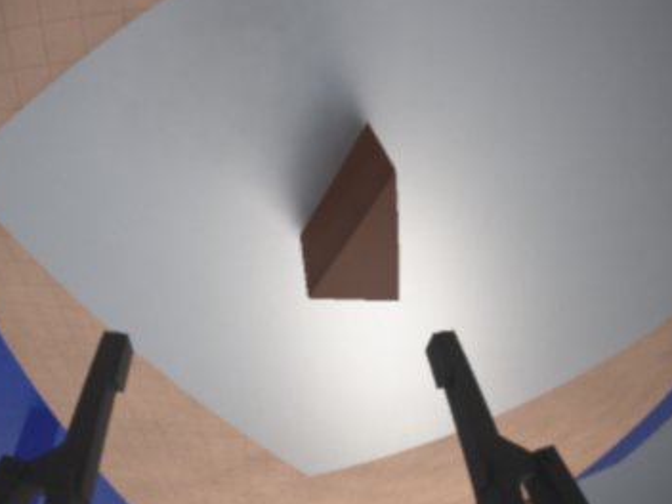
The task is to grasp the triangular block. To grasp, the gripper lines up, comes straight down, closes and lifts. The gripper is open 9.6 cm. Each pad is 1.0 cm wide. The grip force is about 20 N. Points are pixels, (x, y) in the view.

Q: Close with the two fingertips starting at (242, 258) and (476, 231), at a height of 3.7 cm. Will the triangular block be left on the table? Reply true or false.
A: false
